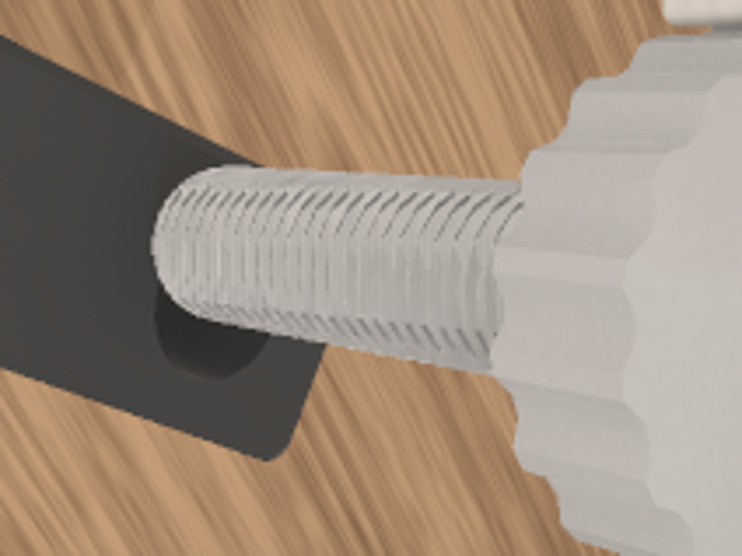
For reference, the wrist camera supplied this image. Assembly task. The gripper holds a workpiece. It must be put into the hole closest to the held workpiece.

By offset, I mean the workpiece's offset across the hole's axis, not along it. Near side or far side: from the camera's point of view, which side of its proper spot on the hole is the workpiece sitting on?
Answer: Near side

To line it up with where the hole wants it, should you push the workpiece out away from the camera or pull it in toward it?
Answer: Push out

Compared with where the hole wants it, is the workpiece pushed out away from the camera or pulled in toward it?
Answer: Pulled in

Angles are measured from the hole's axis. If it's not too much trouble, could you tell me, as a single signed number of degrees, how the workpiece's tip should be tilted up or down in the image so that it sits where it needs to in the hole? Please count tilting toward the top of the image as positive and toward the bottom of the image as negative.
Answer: +4°

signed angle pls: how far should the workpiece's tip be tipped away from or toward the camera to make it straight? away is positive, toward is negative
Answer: -13°

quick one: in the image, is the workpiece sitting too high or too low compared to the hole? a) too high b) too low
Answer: a
